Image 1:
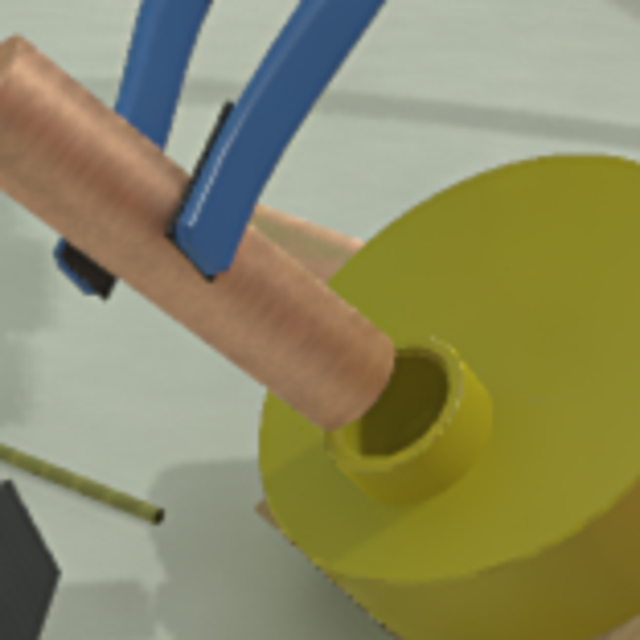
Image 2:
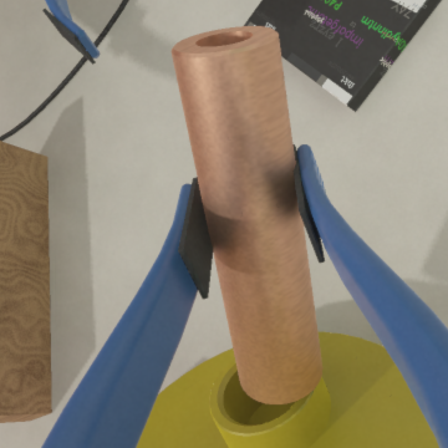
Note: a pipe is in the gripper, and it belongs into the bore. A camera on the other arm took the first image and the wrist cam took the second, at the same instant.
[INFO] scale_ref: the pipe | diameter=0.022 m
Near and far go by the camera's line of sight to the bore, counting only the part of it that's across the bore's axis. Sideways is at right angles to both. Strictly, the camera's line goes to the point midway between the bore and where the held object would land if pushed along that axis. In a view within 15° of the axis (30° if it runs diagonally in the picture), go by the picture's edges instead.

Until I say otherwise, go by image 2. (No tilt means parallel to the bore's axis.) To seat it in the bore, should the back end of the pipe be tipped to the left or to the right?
left
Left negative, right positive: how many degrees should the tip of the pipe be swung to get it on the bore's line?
12°
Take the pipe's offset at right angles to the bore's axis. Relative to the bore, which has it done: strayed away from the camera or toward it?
toward
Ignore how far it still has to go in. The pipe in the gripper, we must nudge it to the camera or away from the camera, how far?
Away from the camera, 4.4 mm.
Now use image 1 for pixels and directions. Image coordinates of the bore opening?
(390, 402)
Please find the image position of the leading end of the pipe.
(352, 381)
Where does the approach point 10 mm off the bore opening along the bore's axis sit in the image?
(364, 372)
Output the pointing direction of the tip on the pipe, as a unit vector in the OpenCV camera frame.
[0.67, 0.54, 0.51]
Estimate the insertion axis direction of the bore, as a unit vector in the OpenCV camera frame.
[0.51, 0.59, 0.63]
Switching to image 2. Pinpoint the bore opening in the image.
(262, 383)
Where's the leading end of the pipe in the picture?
(280, 370)
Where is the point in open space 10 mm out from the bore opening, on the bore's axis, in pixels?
(249, 357)
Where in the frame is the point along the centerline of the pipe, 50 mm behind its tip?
(252, 204)
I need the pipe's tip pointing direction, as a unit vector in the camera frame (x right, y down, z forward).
[0.14, 0.91, 0.40]
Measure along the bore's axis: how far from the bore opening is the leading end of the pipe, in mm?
4.7 mm
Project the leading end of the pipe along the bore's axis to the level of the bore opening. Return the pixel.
(286, 383)
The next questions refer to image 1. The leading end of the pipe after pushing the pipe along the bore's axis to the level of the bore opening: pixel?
(364, 395)
